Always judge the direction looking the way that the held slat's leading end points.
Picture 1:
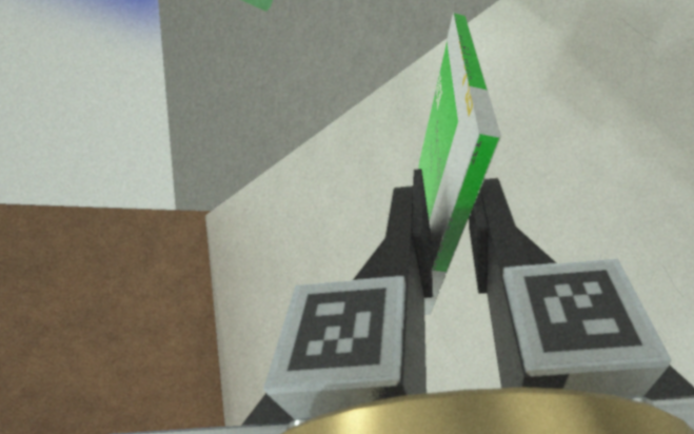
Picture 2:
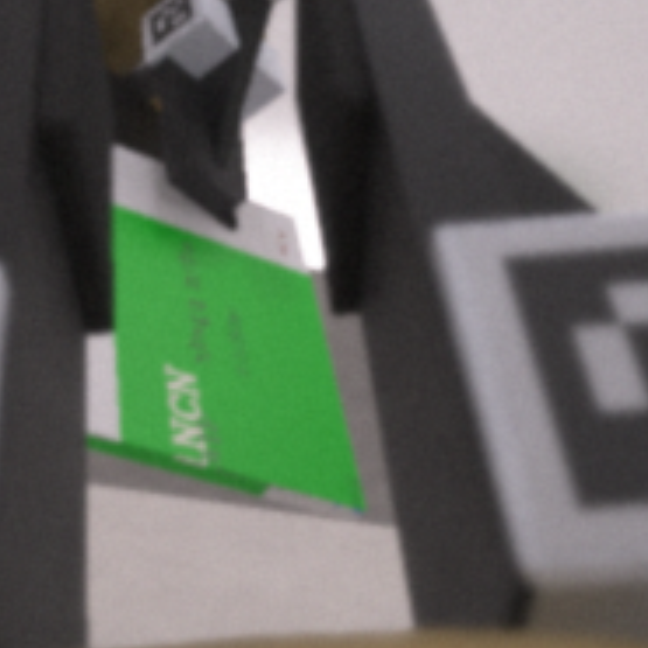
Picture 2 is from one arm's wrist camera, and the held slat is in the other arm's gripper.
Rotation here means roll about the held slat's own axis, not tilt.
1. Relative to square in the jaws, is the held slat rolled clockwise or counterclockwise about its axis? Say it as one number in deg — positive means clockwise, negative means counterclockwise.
18

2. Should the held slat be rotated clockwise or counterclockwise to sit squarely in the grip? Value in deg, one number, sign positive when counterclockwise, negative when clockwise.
18
